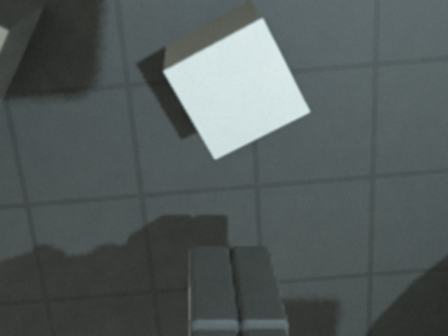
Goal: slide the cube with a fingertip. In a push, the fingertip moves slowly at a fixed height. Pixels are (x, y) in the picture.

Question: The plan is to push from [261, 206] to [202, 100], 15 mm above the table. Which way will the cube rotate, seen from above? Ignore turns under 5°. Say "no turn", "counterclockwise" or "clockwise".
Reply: clockwise
